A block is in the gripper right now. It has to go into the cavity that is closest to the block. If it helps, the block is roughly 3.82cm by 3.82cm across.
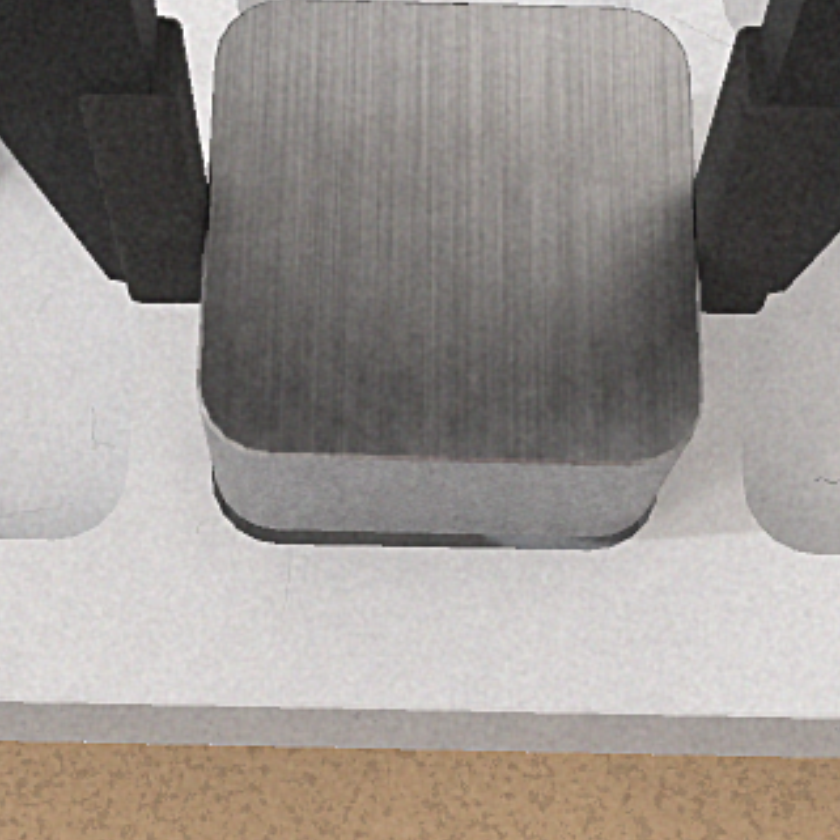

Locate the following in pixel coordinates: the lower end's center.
(437, 321)

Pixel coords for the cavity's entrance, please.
(436, 328)

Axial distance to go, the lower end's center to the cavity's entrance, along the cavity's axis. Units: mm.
2.1 mm

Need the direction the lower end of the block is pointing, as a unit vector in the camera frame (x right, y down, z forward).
[-0.02, 0.38, 0.92]

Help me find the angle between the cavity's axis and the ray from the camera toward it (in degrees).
16 degrees

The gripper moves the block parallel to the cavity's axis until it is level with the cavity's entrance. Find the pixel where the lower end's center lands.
(436, 327)

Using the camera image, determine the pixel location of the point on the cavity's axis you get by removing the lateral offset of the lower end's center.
(437, 322)

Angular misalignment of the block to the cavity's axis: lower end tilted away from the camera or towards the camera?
towards

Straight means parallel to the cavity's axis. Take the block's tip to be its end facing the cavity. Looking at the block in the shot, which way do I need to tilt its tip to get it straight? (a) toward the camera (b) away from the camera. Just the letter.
b

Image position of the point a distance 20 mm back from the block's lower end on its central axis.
(448, 241)

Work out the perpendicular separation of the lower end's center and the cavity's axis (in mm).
0.1 mm
